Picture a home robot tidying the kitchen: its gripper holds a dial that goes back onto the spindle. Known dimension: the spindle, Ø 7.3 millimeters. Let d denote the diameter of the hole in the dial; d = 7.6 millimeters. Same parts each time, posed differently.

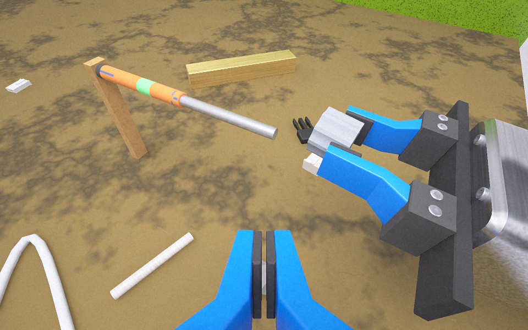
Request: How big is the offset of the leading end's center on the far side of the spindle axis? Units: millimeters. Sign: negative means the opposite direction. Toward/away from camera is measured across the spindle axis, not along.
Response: -3

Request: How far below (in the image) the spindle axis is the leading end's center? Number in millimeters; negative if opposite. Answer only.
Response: -11
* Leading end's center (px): (318, 128)
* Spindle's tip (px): (275, 134)

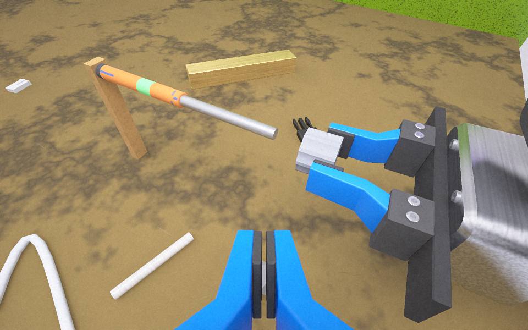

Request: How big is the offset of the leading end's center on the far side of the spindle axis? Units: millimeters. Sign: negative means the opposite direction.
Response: 3

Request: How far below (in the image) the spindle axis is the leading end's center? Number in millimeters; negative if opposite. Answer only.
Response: 2
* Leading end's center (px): (303, 148)
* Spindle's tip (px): (275, 134)

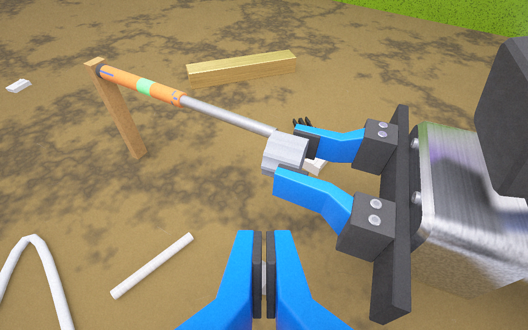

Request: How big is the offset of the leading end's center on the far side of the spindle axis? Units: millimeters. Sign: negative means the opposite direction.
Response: -6

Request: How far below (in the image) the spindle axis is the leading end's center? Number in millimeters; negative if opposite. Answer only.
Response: 11
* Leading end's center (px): (269, 152)
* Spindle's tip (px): (275, 134)

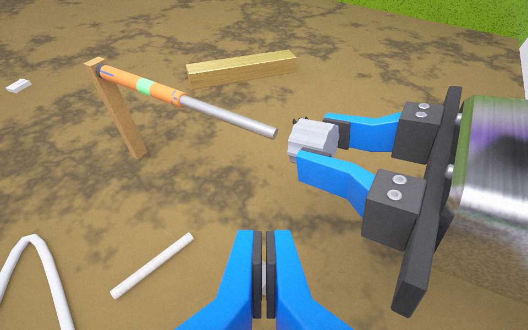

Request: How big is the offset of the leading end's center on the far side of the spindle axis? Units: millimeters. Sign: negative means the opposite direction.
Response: 1

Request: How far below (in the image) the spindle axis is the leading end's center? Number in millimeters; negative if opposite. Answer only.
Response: -1
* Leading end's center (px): (298, 140)
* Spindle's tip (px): (275, 134)

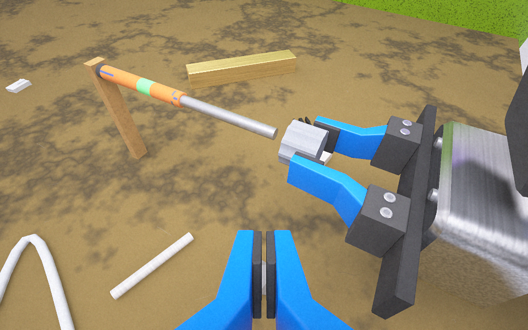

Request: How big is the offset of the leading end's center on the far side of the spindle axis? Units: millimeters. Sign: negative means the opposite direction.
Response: -1

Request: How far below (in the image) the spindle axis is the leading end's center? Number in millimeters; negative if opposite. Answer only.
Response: 1
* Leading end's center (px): (287, 141)
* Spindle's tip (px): (275, 134)

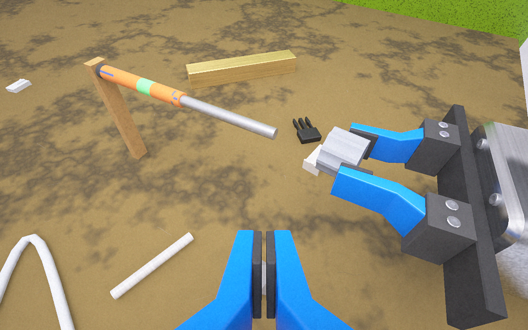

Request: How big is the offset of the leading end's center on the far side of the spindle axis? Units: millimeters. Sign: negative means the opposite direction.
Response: 3

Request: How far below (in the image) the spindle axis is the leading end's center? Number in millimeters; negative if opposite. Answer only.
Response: -3
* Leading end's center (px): (326, 147)
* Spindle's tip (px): (275, 134)

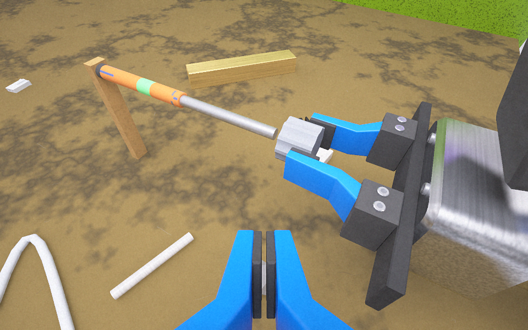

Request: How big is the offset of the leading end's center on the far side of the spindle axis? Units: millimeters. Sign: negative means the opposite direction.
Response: 0

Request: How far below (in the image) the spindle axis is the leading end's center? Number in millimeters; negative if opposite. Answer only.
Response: 0
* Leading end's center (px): (284, 137)
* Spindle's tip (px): (275, 134)

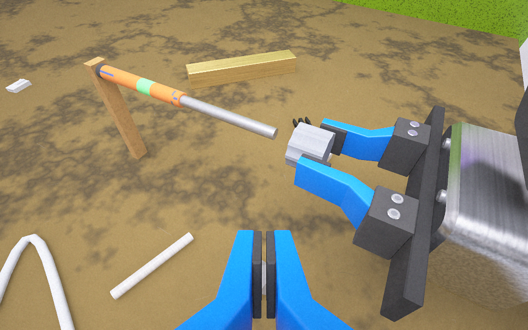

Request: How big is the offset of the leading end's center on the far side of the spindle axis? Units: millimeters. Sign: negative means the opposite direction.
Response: 1

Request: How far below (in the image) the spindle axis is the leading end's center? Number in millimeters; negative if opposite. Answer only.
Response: 1
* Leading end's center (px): (294, 143)
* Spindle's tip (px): (275, 134)
